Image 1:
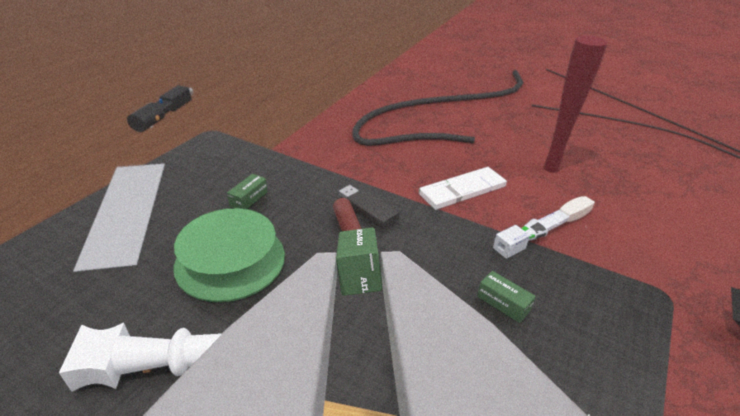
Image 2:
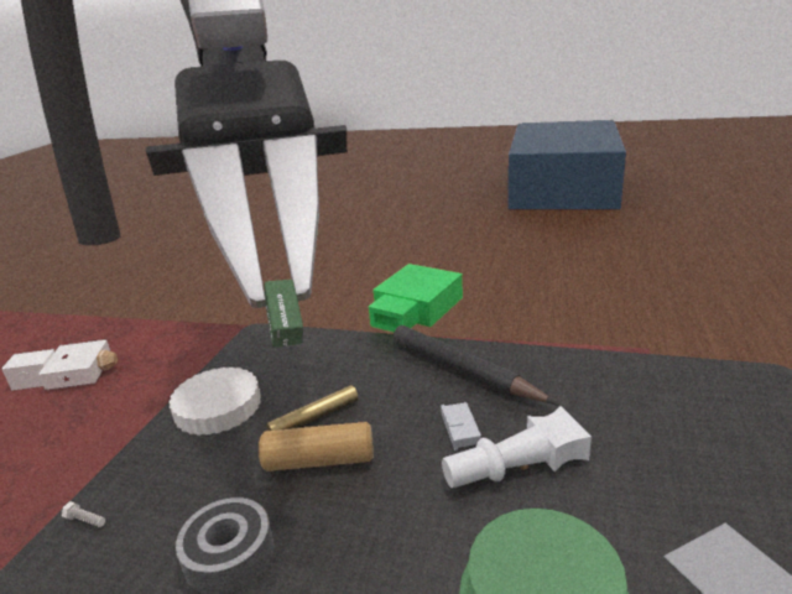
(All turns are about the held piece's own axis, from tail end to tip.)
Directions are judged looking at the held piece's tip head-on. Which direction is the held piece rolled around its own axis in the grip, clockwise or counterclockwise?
Clockwise
